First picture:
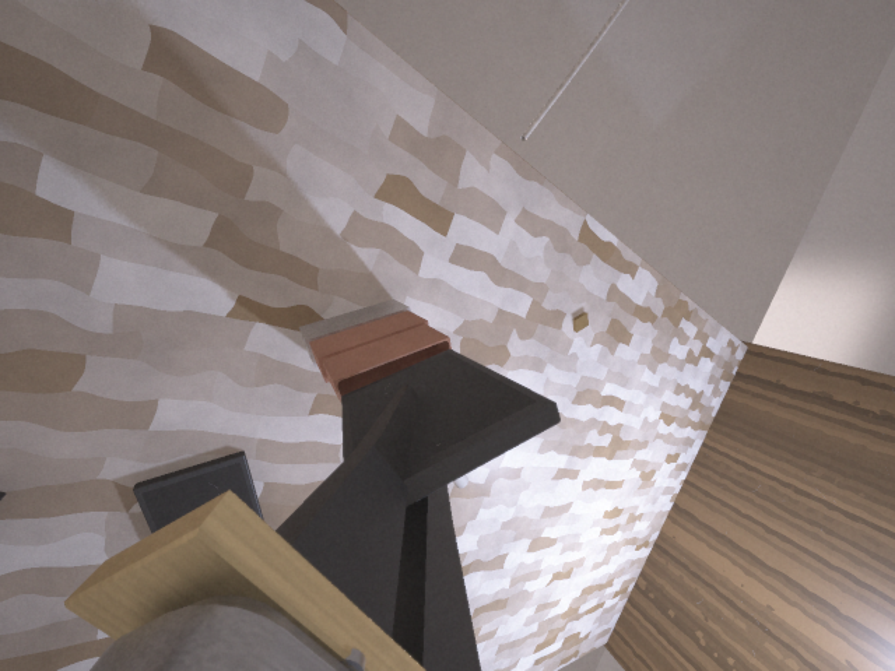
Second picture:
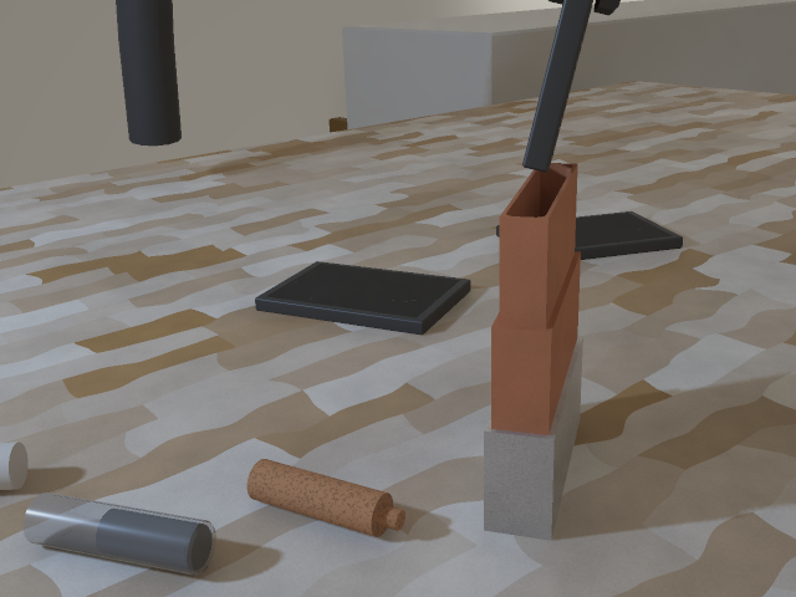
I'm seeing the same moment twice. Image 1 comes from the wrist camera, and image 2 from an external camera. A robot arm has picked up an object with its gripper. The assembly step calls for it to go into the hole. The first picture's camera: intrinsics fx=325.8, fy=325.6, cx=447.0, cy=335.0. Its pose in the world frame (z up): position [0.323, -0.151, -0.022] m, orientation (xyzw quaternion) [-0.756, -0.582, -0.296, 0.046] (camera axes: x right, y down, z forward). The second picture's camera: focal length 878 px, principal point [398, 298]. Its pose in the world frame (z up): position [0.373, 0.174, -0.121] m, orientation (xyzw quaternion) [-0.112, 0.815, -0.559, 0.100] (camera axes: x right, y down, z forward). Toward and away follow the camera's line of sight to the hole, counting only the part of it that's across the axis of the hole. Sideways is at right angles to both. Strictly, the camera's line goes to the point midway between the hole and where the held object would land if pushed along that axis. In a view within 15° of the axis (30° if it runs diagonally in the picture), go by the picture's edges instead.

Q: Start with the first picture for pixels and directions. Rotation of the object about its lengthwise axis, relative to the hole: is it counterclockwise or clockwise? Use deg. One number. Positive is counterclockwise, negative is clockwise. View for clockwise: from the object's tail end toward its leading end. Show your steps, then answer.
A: Across its leading end, its midline runs from [344, 401] to [452, 354]
Matched to the hole, that would run from [342, 396] to [453, 359]
So it's rolled about 6° counterclockwise
So: 6
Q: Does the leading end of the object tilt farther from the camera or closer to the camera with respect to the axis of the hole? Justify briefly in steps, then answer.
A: If it were straight, the object would be seen about 33° from end-on
It's seen about 18° from end-on
Its tail end leans 33 - 18 = 15° closer to the camera, so its leading end points farther from the camera
So: Farther
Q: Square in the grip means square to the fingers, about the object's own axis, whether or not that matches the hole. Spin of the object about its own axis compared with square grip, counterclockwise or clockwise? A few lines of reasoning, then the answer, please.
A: Across its leading end, its midline runs from [344, 401] to [452, 354]
Square in the fingers, that would run from [352, 413] to [446, 342]
So it's rolled about 14° clockwise
So: Clockwise
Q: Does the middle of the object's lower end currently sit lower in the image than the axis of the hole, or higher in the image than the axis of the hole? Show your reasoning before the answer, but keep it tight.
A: Leading end at [400, 376], hole at [398, 367]
Gap along the axis ≈ 7.7 mm
Pushed straight in, it lands at [395, 371]
Its miss has a component of 5.0 px down in the image
Scale that way ≈ 1.73 px/mm
Offset = 5.0 / 1.73 = 2.9 mm
So: Lower
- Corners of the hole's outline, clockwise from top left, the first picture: [336, 382], [448, 339], [451, 355], [342, 399]
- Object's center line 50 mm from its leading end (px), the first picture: [421, 405]
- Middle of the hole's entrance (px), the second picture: [542, 187]
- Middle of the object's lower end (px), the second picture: [538, 161]
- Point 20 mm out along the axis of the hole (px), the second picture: [544, 124]
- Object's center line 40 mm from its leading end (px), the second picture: [571, 34]
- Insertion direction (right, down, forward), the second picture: [0.04, 0.93, 0.35]
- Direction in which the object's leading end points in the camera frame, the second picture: [-0.21, 0.94, 0.26]
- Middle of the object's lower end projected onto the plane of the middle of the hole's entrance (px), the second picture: [538, 185]
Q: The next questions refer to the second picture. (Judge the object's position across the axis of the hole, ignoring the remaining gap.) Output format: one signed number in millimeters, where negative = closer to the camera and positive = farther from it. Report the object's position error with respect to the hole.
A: 2.6
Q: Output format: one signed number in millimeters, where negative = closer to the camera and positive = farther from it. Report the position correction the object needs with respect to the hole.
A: -2.6
